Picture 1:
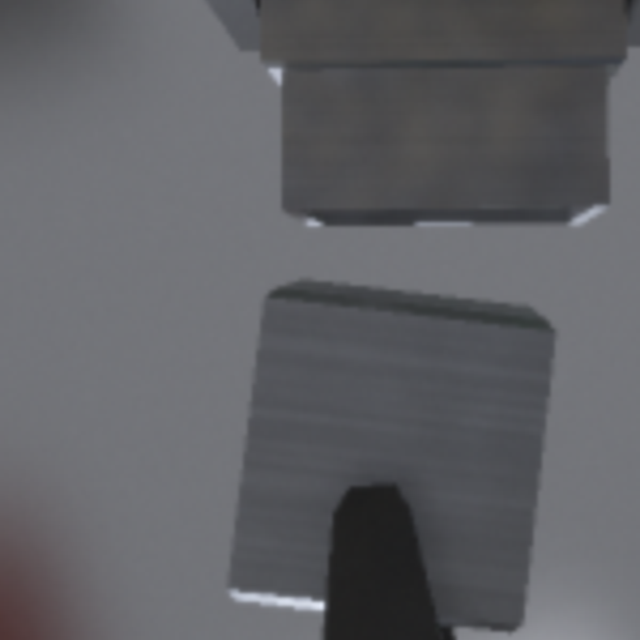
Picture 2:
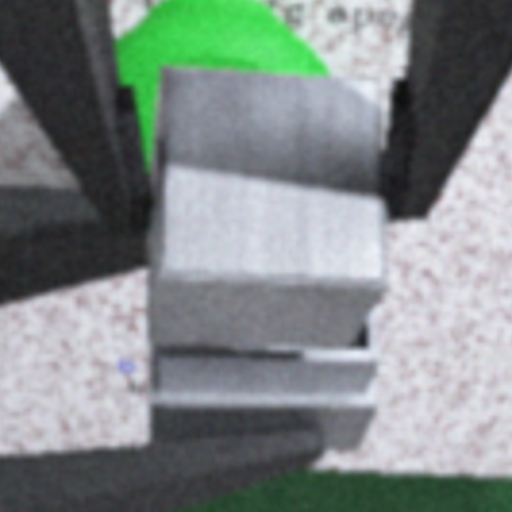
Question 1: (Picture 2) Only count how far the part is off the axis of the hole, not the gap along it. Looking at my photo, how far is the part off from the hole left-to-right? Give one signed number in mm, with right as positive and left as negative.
-3 mm
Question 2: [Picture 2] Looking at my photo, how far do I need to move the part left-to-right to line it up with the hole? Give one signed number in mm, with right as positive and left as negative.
+3 mm
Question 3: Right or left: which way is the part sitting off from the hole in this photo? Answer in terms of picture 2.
left
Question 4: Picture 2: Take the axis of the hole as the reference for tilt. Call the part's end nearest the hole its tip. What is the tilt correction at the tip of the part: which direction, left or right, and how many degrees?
Right, 4°
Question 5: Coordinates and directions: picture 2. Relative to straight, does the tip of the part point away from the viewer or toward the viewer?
away
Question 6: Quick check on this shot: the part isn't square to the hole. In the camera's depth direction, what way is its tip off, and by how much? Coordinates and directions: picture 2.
Away from the camera, 7°
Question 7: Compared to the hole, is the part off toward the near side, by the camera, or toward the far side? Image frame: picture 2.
Toward the near side, 3 mm.
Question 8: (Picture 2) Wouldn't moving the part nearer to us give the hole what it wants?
No
